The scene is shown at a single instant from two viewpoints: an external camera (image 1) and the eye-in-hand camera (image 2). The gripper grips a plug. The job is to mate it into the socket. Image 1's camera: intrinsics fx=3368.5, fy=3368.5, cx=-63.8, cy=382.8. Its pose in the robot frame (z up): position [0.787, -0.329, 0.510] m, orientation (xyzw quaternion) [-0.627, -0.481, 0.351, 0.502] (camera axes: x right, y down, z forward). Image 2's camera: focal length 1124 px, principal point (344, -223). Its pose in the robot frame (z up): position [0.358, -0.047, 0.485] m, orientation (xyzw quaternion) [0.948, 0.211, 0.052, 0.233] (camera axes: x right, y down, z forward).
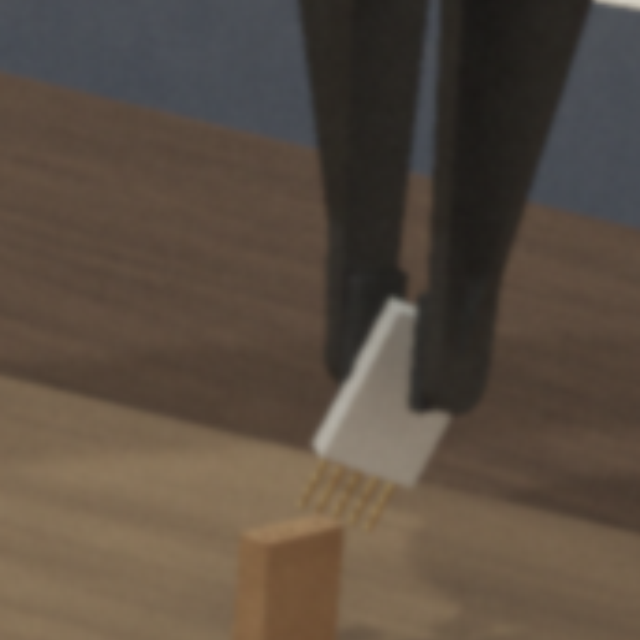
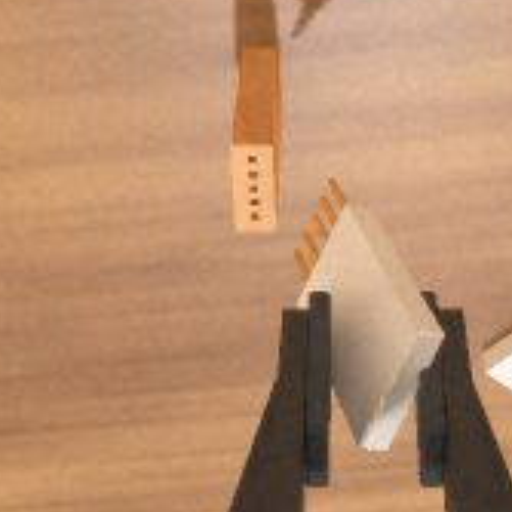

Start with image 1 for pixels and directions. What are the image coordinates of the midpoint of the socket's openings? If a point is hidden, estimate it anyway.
(292, 528)
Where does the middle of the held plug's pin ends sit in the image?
(334, 518)
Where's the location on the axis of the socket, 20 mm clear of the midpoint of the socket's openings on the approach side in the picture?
(303, 382)
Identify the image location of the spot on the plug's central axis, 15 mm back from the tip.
(387, 420)
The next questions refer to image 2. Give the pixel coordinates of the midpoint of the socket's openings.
(253, 189)
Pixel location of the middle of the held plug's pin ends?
(313, 216)
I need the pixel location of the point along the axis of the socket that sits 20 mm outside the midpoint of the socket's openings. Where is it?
(240, 330)
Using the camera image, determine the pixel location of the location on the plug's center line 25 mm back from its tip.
(384, 358)
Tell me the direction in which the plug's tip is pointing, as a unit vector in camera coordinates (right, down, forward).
[-0.32, -0.24, 0.92]
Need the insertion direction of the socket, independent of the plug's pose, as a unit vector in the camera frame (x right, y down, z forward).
[0.00, -0.46, 0.89]
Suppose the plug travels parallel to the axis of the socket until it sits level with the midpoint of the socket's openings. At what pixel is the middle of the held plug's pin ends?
(314, 194)
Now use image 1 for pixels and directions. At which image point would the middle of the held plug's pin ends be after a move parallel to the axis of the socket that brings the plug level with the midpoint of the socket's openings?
(332, 544)
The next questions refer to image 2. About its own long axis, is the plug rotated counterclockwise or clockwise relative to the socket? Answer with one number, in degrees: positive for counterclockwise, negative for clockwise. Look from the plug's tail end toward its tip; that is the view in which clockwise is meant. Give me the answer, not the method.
-28.6
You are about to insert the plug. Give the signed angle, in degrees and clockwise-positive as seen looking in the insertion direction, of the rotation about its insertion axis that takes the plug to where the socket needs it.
-28.6°
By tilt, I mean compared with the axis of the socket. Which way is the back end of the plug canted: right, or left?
It's canted right.
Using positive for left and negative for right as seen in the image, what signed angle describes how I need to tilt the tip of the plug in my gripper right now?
-17.9°
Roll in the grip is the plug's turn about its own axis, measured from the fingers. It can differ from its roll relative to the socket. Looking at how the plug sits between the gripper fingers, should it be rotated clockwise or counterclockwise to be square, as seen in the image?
Counterclockwise
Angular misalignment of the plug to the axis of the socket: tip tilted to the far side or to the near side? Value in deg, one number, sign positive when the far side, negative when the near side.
14.5
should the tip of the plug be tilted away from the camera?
no
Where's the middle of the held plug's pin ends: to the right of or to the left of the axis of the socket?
Right
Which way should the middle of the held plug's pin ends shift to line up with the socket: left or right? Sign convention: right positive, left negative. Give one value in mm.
-8
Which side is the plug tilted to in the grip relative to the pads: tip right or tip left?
Left
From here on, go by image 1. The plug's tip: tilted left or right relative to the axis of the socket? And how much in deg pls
Left, 22.7°
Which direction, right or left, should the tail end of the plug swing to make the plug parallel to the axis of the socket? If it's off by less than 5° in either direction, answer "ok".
Left
